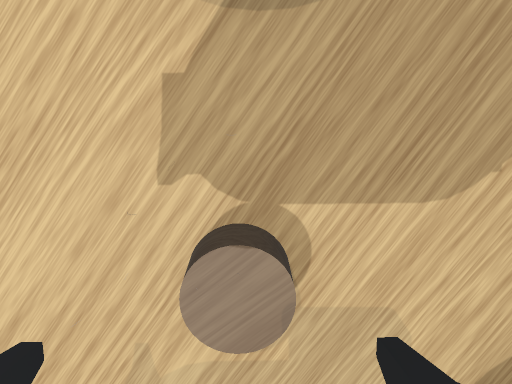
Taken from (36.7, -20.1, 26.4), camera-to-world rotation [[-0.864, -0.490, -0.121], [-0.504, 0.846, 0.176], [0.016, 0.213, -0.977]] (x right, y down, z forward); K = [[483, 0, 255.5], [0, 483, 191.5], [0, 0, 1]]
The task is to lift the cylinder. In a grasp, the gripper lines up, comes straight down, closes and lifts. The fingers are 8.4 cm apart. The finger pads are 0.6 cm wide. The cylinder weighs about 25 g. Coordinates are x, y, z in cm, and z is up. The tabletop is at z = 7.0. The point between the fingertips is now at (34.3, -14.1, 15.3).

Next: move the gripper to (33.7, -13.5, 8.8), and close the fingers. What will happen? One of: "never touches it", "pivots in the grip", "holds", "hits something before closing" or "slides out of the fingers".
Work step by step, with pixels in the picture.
Open fingertips: (120, 279) and (337, 277)
Their height above the table: 1.8 cm
Way in: clear.
The fingers overlap it by 1.1 cm from their tips.
Width at the pads: 4.2 cm
Once gripped, the pads press on it head-on.
Weight: about 25 g
Center of mass: (238, 285), 0.5 cm horizontally from the middle of where it's gripped
The pads can hold that.
Answer: holds

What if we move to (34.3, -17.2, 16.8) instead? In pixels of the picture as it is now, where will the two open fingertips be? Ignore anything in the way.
(76, 272) and (473, 268)

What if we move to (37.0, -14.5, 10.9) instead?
(29, 233) and (283, 231)

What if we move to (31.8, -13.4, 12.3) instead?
(143, 351) and (404, 348)

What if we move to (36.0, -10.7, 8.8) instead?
(34, 310) and (249, 307)
